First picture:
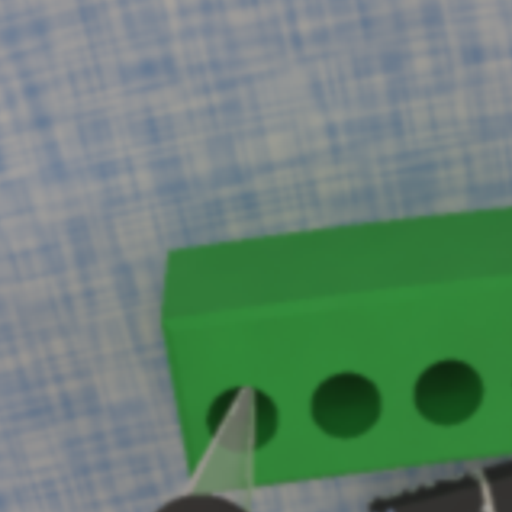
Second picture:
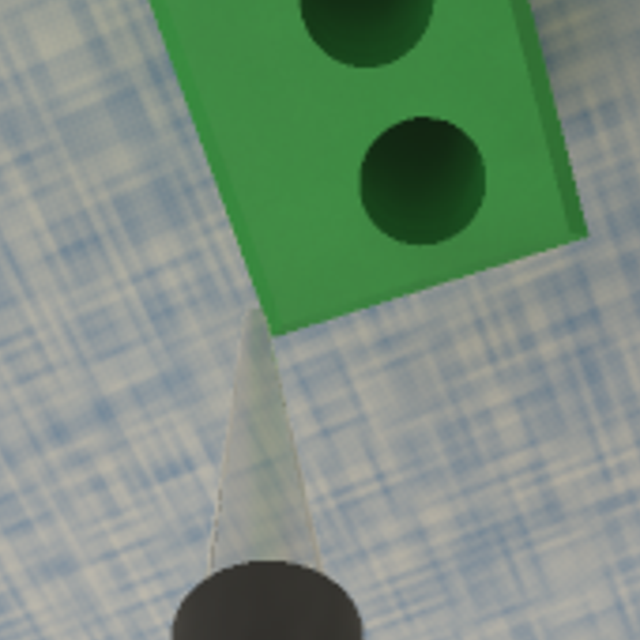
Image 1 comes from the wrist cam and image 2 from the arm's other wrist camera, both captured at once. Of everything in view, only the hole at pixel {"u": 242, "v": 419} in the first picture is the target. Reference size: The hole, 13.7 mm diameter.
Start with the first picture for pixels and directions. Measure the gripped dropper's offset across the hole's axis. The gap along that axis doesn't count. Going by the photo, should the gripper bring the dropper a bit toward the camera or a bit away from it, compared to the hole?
A bit away from the camera, 18 mm.
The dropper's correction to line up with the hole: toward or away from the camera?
Away
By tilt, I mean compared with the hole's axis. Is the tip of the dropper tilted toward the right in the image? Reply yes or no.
yes
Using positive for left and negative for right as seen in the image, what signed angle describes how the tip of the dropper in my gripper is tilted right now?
-8°
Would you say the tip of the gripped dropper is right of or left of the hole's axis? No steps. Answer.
Right
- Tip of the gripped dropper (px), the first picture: (248, 393)
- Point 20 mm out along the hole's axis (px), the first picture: (245, 467)
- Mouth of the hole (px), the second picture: (422, 182)
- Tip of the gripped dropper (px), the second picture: (255, 318)
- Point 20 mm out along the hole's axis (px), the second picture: (432, 251)
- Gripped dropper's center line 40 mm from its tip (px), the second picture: (264, 572)
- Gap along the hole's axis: 29 mm
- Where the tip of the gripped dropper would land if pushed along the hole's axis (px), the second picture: (259, 211)
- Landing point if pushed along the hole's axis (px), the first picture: (243, 331)
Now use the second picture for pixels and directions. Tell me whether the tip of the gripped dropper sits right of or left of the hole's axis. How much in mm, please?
Left, 18 mm
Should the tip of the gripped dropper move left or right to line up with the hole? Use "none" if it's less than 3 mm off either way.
Right
